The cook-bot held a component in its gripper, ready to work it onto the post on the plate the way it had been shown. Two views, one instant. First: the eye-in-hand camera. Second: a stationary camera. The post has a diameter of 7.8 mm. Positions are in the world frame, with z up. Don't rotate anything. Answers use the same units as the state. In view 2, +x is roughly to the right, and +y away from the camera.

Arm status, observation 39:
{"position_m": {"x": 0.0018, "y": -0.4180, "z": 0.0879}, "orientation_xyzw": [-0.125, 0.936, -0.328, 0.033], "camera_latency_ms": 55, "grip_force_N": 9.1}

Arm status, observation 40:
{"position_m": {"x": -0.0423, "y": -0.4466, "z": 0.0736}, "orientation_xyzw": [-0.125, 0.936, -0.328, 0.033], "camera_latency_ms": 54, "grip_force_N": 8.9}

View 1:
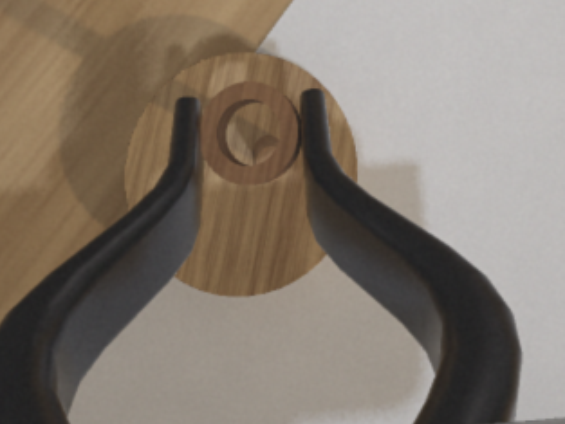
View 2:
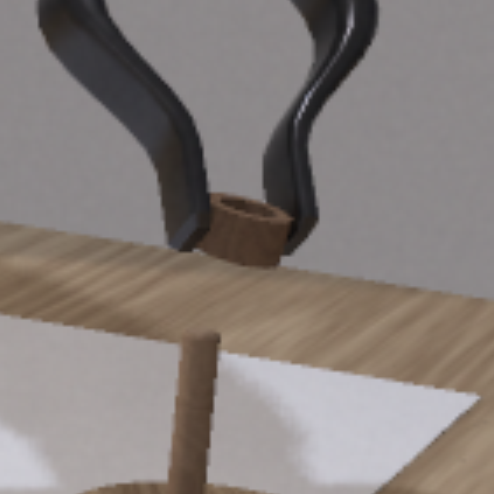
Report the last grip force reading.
8.9 N
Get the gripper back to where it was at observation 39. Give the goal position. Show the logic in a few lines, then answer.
Now at {"x": -0.0423, "y": -0.4466, "z": 0.0736}
Move by {"x": 0.0441, "y": 0.0286, "z": 0.0143}
x: -0.0423 + 0.0441 = 0.0018
y: -0.4466 + 0.0286 = -0.4180
z: 0.0736 + 0.0143 = 0.0879
Final answer: {"x": 0.0018, "y": -0.4180, "z": 0.0879}
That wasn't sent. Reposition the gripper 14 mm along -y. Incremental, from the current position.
{"x": 0.0000, "y": -0.0140, "z": 0.0000}
